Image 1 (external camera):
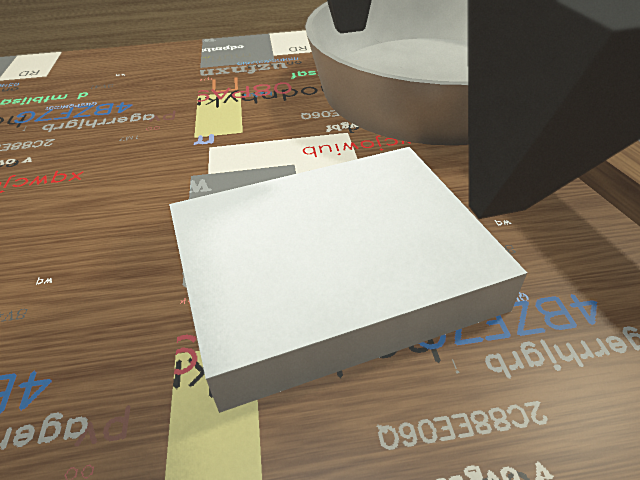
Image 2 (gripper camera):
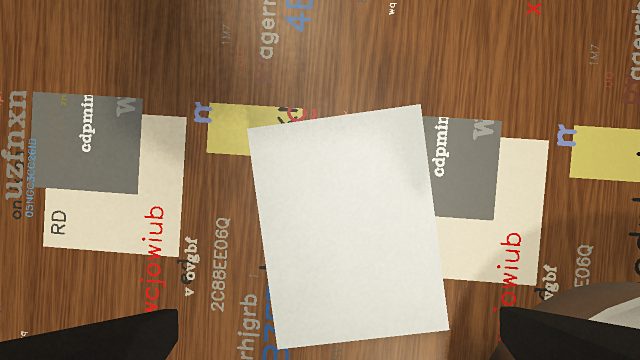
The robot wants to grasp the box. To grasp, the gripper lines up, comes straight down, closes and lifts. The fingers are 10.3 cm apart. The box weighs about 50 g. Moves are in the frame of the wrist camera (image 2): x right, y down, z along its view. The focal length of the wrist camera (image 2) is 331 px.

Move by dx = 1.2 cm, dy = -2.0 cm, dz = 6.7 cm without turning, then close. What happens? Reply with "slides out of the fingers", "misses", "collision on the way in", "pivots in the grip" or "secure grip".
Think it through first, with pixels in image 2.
Open fingertips: (255, 230) and (452, 227)
Their height above the table: 1.0 cm
Way in: clear.
The fingers overlap it by 1.1 cm from their tips.
Width at the pads: 8.7 cm
Once gripped, the pads press on it about 5° from head-on.
Weight: about 50 g
Center of mass: (346, 225), 0.2 cm horizontally from the middle of where it's gripped
The pads can hold that.
Answer: secure grip

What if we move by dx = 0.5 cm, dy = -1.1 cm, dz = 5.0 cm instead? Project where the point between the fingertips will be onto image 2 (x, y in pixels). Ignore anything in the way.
(341, 254)

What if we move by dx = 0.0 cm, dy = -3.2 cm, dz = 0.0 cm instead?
(335, 222)
